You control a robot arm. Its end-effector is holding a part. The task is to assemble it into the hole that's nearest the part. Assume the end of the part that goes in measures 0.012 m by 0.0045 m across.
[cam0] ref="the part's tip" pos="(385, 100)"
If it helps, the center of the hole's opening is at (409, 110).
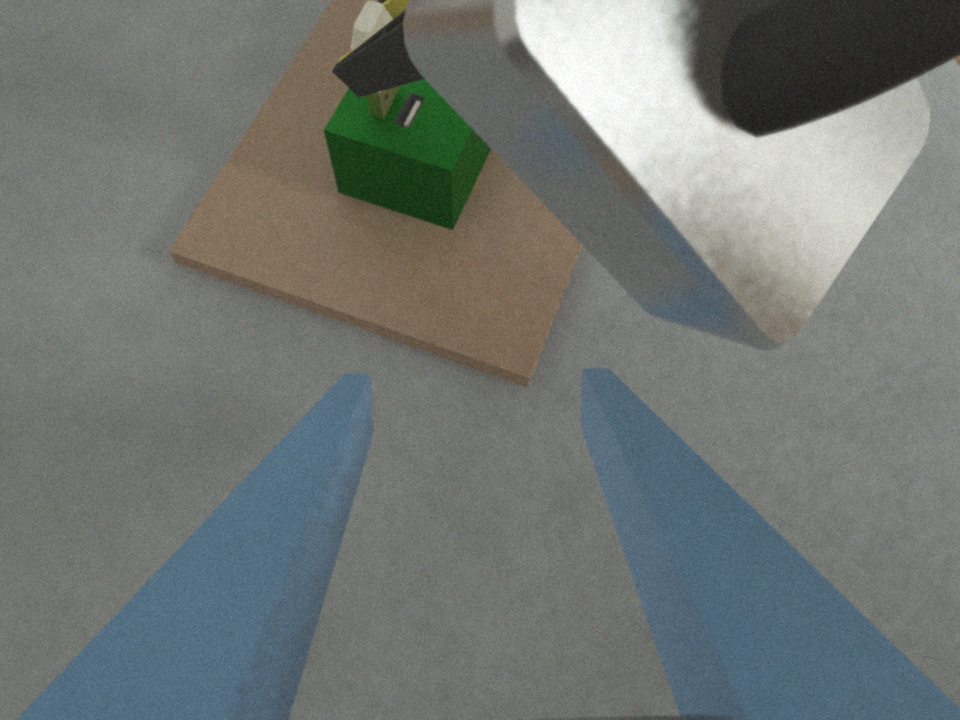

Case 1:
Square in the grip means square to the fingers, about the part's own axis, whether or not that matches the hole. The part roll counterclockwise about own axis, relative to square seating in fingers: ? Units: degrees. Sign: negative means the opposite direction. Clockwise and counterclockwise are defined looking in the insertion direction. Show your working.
Across its leading end, its midline runs from (377, 98) to (392, 103)
Square in the fingers, that would run from (377, 98) to (392, 103)
So it's rolled about 0°
=> 0
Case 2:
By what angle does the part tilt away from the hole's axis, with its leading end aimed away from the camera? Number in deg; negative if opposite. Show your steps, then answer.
If it were straight, the part would be seen about 43° from end-on
It's seen about 39° from end-on
Its back end leans 43 - 39 = 4° closer to the camera, so its leading end points farther from the camera
=> 4
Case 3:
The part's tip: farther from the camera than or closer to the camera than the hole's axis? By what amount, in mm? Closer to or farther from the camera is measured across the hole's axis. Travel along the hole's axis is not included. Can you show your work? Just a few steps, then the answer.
Leading end at (385, 100), hole at (409, 110)
Gap along the axis ≈ 0.7 mm
Pushed straight in, it lands at (385, 102)
Its miss has a component of 9.8 px farther from the camera
Scale that way ≈ 2.66 px/mm
Offset = 9.8 / 2.66 = 3.7 mm
=> farther, 3.7 mm
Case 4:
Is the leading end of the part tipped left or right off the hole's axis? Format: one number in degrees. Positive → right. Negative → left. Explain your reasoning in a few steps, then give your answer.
Leading end at (385, 100)
30 mm back along its center line: (370, 23)
If it were straight, that would be at (374, 16)
The difference has a component of 4.8 px left
At about 3.94 px/mm, that's 4.8 / 3.94 = 1.2 mm
Its back end leans asin(1.2 / 30) = 2° that way, so its leading end points right
=> 2
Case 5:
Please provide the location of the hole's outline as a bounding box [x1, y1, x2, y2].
[392, 92, 425, 128]
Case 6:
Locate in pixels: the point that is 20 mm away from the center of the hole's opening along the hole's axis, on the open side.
(404, 57)
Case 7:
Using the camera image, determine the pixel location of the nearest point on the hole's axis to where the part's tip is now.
(409, 108)
